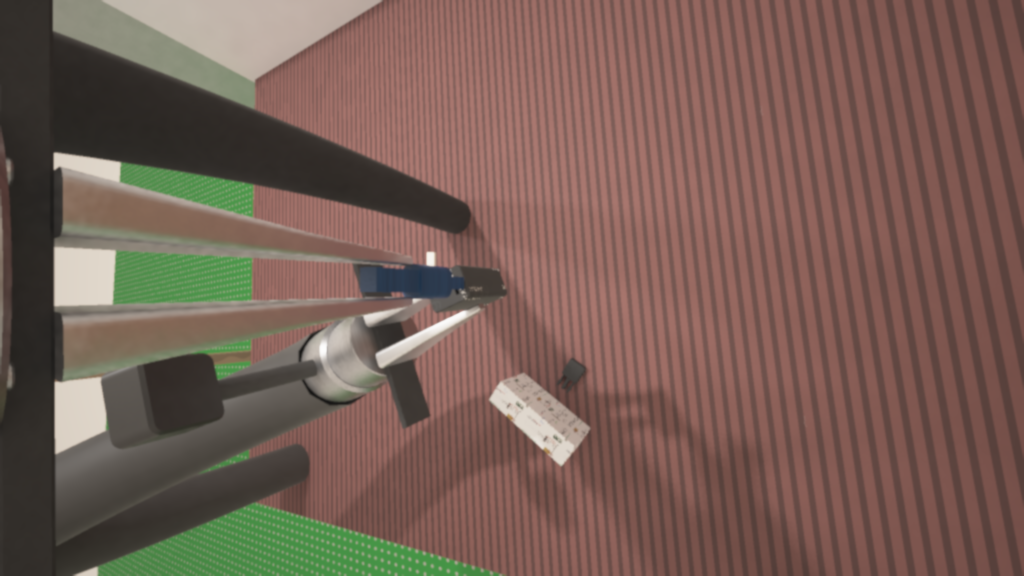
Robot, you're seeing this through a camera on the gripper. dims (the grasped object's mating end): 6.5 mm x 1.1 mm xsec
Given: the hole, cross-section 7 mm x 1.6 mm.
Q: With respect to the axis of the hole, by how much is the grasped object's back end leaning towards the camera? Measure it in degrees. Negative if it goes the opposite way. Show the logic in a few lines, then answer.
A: Tip at (463, 283)
50 mm back along its center line: (390, 280)
If it were straight, that would be at (393, 282)
The difference has a component of 3.0 px farther from the camera
At about 1.94 px/mm, that's 3.0 / 1.94 = 1.5 mm
Its back end leans asin(1.5 / 50) = 2° that way, so its tip points closer to the camera
=> -2

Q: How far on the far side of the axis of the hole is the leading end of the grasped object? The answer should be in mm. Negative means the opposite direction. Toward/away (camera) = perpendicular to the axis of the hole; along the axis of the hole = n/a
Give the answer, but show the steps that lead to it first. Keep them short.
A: Tip at (463, 283), hole at (455, 287)
Gap along the axis ≈ 0.2 mm
Pushed straight in, it lands at (463, 283)
Its miss has a component of 7.7 px closer to the camera
Scale that way ≈ 1.61 px/mm
Offset = 7.7 / 1.61 = 4.8 mm
=> -4.8

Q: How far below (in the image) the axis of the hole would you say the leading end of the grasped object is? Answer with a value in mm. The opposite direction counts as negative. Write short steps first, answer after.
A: Tip at (463, 283), hole at (455, 287)
Gap along the axis ≈ 0.2 mm
Pushed straight in, it lands at (463, 283)
Its miss has a component of 4.3 px up in the image
Scale that way ≈ 1.91 px/mm
Offset = 4.3 / 1.91 = 2.3 mm
=> -2.3

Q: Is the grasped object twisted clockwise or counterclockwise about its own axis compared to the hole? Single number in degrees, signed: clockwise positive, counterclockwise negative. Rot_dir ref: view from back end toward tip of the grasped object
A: +23

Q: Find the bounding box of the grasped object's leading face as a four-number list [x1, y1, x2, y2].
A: [462, 278, 464, 288]

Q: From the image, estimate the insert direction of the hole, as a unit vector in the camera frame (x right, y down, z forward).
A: [0.42, -0.01, 0.91]

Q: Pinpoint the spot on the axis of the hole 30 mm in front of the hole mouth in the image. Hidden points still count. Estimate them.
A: (417, 288)

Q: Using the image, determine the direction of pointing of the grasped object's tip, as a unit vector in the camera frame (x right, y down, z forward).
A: [0.45, 0.01, 0.89]
